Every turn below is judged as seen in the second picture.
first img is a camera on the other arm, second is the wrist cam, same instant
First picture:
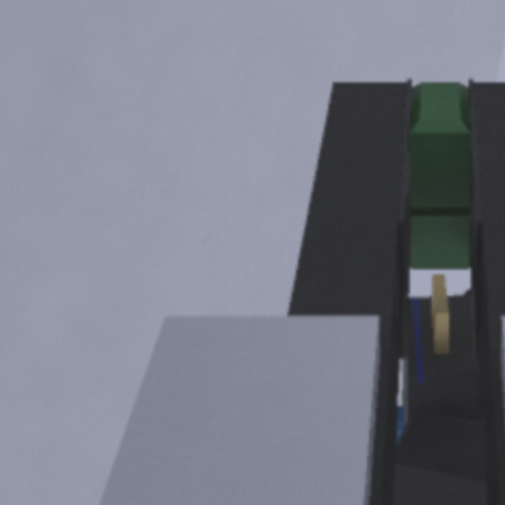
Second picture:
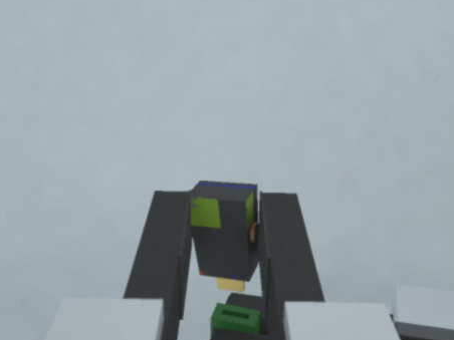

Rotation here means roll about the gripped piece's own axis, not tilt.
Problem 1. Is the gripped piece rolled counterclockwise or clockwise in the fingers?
clockwise
